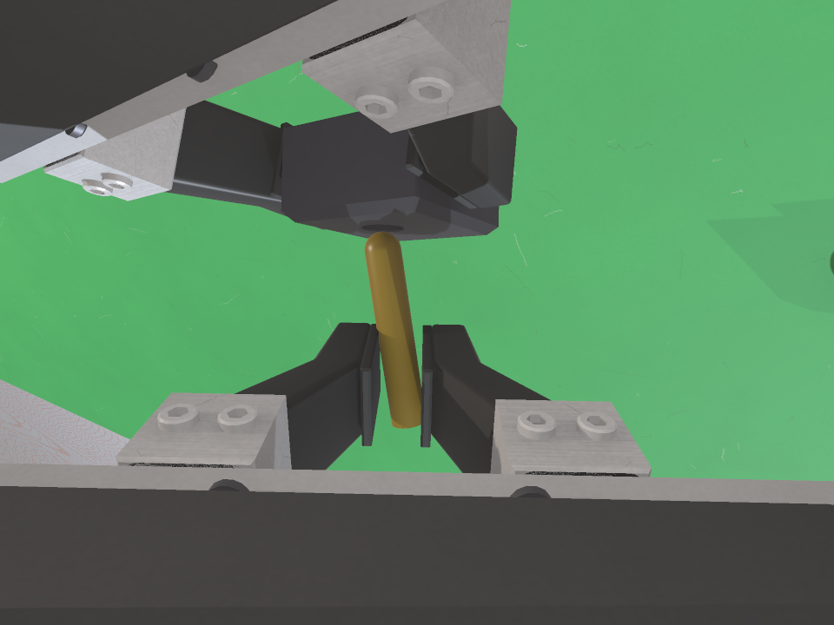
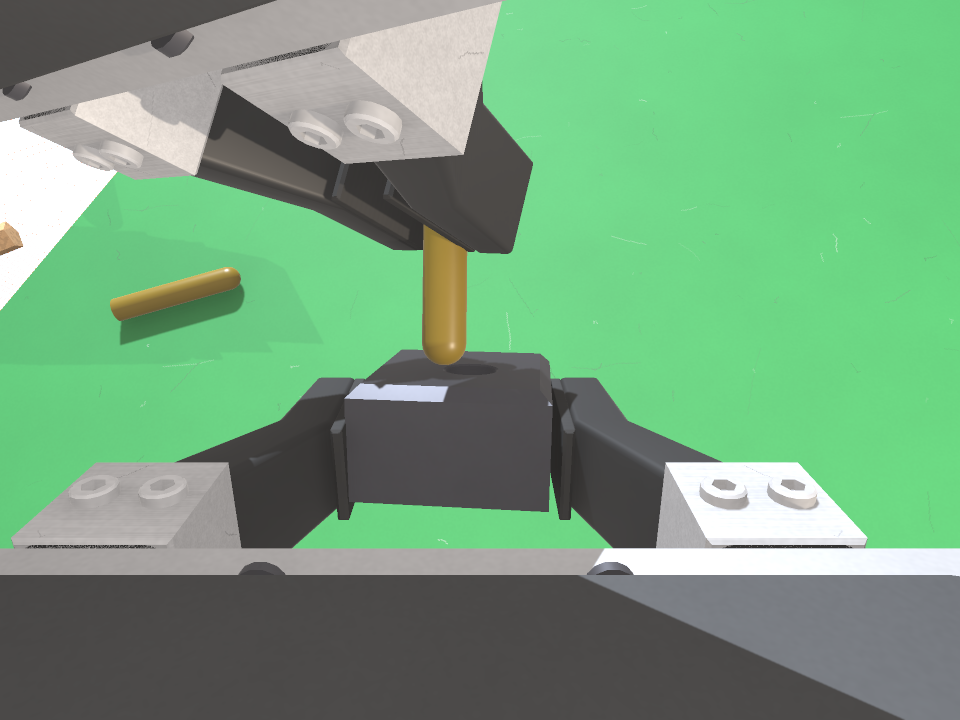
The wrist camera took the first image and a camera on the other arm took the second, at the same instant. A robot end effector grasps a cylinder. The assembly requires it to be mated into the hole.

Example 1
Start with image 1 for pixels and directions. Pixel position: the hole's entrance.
x=382, y=228

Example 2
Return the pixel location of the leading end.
x=380, y=231

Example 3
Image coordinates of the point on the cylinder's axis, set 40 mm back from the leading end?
x=408, y=416

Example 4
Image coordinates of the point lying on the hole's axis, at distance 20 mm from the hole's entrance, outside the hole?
x=380, y=320

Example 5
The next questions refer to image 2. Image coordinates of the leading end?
x=443, y=364

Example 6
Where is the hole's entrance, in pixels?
x=470, y=369

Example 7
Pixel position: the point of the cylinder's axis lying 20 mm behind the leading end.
x=445, y=248

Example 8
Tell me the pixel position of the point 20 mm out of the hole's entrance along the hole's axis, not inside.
x=472, y=255

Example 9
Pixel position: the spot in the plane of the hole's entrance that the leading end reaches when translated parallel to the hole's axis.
x=443, y=376

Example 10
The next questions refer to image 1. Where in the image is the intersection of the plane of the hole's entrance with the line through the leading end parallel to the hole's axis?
x=380, y=222

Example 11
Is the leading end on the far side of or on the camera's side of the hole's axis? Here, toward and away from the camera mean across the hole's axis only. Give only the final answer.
Camera's side

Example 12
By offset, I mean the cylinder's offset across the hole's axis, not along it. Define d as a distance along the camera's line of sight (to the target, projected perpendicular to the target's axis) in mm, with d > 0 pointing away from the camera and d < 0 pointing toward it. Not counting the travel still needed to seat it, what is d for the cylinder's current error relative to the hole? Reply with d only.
-7.5

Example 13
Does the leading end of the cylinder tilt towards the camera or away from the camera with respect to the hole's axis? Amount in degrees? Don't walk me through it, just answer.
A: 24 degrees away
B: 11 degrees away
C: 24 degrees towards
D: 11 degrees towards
D

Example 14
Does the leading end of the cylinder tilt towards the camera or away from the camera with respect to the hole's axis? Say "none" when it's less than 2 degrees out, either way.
Towards

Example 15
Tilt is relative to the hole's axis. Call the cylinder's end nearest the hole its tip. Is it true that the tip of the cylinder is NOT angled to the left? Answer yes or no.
no
